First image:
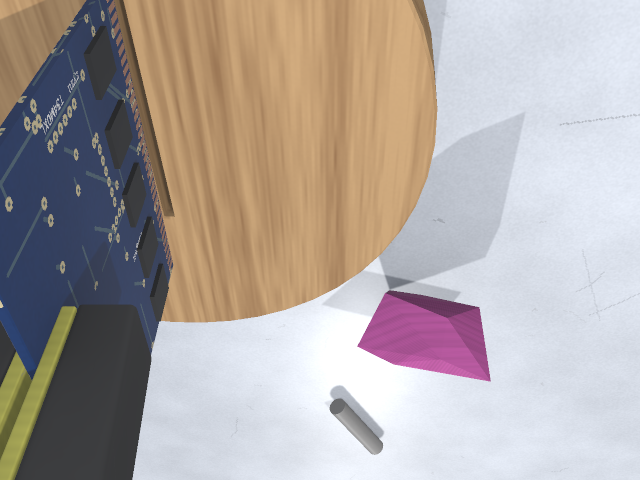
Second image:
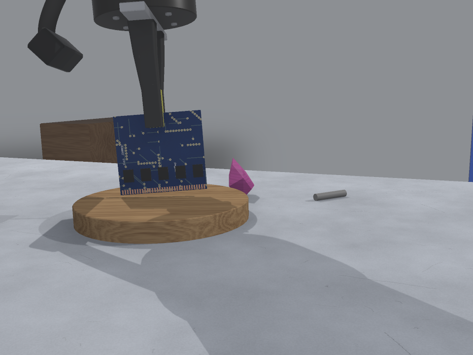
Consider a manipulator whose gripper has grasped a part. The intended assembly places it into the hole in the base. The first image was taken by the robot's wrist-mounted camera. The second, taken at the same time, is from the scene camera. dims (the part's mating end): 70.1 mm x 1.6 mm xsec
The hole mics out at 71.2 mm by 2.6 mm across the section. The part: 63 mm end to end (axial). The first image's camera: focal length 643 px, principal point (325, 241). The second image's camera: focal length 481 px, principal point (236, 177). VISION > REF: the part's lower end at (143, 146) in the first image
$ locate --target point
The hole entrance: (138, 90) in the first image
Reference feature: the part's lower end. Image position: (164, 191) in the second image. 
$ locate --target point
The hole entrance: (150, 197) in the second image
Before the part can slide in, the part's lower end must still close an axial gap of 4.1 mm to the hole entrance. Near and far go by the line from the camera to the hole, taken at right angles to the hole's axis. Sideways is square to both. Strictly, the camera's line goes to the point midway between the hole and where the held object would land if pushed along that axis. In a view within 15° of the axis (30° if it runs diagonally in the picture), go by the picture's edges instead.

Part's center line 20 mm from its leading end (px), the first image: (121, 206)
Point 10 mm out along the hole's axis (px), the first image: (124, 118)
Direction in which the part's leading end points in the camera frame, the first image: [0.00, -0.68, 0.74]
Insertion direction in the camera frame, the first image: [0.08, -0.72, 0.69]
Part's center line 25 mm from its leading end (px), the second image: (161, 161)
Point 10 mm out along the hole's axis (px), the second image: (149, 185)
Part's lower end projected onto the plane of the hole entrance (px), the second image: (164, 196)
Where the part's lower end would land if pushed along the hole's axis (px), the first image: (148, 135)

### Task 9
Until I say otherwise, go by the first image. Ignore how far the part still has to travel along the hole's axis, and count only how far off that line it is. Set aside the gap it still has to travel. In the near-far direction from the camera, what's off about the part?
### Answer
It's too far from the camera.

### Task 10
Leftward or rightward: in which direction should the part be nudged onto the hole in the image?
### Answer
Leftward

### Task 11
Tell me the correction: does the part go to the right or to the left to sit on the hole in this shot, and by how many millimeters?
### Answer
To the left, 5.6 millimeters

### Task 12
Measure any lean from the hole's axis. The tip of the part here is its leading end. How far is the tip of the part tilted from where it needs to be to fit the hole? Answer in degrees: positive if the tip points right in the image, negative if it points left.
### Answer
-2°

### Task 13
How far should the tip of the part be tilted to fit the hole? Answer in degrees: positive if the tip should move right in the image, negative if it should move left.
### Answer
+2°

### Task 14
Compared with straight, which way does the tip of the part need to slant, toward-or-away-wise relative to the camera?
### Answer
Toward the camera

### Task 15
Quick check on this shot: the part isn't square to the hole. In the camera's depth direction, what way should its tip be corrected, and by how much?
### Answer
Toward the camera, 5°

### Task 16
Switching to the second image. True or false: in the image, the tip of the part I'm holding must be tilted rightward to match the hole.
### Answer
False
